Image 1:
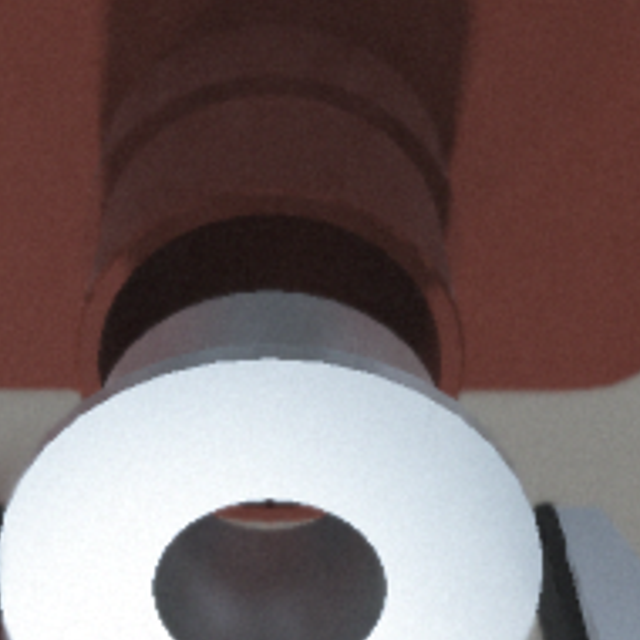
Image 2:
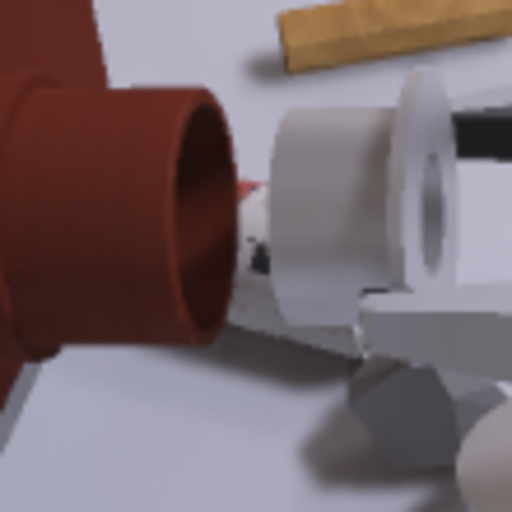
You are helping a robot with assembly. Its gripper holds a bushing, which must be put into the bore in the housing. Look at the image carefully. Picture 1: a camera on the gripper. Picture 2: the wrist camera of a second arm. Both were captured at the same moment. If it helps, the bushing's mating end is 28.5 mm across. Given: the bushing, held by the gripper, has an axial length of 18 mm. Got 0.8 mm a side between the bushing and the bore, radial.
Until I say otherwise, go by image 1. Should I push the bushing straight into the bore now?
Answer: Yes. It's lined up and straight, so guide it straight in.
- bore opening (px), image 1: (269, 369)
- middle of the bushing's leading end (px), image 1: (269, 447)
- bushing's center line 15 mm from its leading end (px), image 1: (269, 563)
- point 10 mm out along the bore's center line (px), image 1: (269, 433)
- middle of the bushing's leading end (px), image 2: (294, 216)
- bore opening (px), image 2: (206, 217)
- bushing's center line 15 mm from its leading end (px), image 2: (407, 216)
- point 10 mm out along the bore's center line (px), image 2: (280, 216)
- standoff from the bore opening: 11.9 mm
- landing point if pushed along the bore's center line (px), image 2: (206, 216)
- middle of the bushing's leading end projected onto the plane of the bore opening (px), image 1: (270, 370)
